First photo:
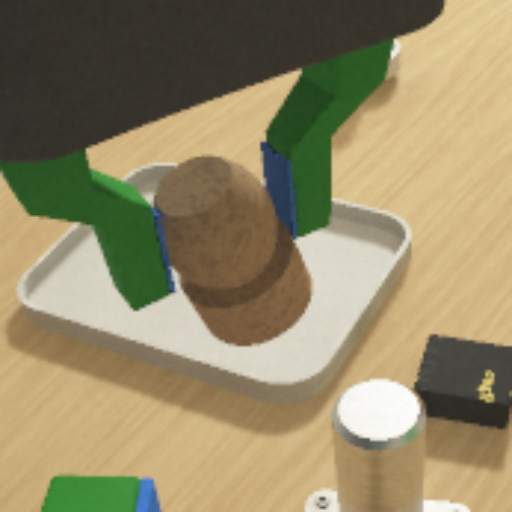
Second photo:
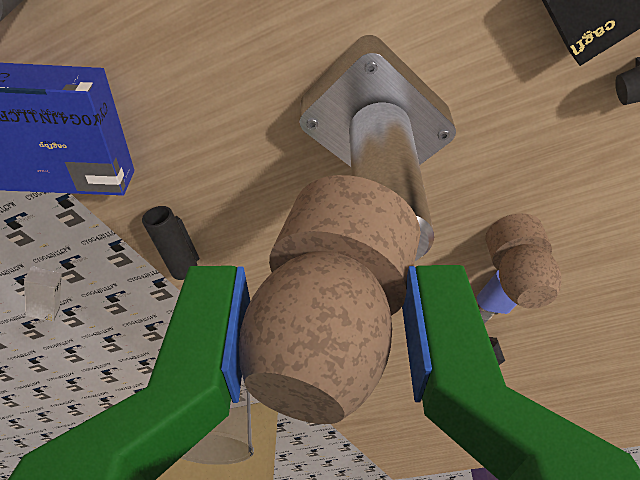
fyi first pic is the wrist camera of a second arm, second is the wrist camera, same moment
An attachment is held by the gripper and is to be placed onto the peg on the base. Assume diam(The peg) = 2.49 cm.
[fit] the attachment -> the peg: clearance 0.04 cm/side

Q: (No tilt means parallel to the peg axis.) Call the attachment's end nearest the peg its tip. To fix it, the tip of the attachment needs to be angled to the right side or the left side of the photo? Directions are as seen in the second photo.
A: It needs to be angled to the left side.
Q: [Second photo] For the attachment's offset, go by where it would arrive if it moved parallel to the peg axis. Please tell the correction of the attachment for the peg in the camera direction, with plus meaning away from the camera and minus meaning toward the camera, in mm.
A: +34.5 mm
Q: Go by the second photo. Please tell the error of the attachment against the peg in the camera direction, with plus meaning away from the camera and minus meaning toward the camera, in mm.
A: -34.5 mm
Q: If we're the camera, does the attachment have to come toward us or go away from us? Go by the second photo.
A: away from us
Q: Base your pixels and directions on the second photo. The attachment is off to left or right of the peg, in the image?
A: Left
